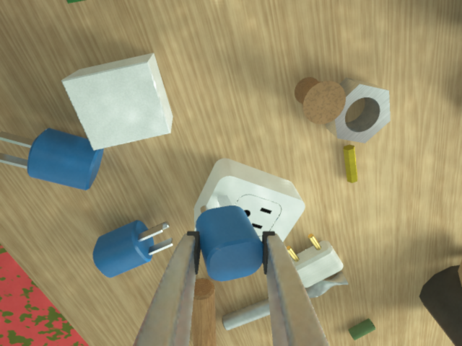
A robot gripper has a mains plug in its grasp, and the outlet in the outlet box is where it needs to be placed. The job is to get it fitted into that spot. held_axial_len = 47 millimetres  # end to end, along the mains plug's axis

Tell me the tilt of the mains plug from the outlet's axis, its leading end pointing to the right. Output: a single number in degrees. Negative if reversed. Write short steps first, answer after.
Leading end at [213, 206]
30 mm back along its center line: [227, 238]
If it were straight, that would be at [217, 240]
The difference has a component of 9.2 px to the right
At about 1.95 px/mm, that's 9.2 / 1.95 = 4.7 mm
Its back end leans asin(4.7 / 30) = 9° that way, so its leading end points to the left
Final answer: -9

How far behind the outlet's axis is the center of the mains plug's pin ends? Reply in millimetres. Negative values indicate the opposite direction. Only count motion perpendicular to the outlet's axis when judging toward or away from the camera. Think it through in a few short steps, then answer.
Leading end at [213, 206], outlet at [254, 216]
Gap along the axis ≈ 1.5 mm
Pushed straight in, it lands at [213, 205]
Its miss has a component of 19.5 px toward the viewer
Scale that way ≈ 1.32 px/mm
Offset = 19.5 / 1.32 = 14.8 mm
Final answer: -14.8

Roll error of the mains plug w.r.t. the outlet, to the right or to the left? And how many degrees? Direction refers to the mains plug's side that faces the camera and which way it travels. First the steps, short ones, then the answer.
Across its leading end, its midline runs from [200, 209] to [226, 204]
Matched to the outlet, that would run from [201, 204] to [225, 209]
So it's rolled about 25° to the left
Final answer: 25 degrees left
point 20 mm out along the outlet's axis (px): [260, 237]
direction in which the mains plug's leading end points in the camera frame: [-0.28, -0.45, 0.85]
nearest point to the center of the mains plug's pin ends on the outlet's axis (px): [254, 217]
